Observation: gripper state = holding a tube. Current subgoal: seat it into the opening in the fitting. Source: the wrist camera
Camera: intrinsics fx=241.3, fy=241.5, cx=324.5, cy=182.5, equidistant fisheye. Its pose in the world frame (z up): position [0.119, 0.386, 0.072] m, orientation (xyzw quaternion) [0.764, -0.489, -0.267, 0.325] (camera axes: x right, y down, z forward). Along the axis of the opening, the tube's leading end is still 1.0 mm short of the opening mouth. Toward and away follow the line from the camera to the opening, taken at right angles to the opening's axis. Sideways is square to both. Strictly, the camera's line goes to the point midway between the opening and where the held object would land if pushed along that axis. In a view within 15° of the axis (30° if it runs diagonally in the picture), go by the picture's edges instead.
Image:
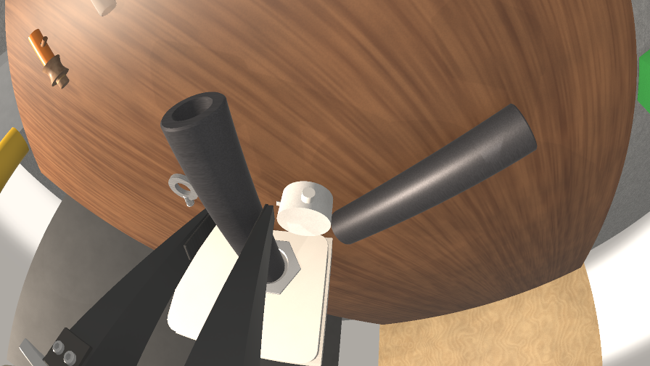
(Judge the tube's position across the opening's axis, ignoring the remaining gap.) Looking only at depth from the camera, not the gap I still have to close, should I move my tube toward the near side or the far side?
Toward the far side.
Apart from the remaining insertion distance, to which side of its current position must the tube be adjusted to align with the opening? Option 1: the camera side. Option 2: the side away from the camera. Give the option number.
2
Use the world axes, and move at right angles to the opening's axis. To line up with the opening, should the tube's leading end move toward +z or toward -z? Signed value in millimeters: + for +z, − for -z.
-2.3
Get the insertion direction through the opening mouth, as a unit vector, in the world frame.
[-0.92, -0.39, 0.00]
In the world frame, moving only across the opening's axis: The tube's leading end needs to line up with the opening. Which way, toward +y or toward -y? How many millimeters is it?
+y, 0.2 mm
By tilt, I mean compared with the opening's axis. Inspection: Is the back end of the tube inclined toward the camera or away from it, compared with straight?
The back end is inclined 3° away from the camera.
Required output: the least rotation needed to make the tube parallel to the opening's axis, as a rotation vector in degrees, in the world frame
[1, -2, -1]
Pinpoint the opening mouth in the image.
(268, 264)
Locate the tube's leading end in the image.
(267, 266)
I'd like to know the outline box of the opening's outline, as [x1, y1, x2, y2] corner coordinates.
[250, 247, 287, 282]
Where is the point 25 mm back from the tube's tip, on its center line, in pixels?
(259, 253)
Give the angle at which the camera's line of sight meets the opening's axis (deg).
25 degrees
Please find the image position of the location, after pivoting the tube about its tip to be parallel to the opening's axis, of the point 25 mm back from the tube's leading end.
(260, 254)
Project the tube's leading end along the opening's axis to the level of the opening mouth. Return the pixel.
(268, 267)
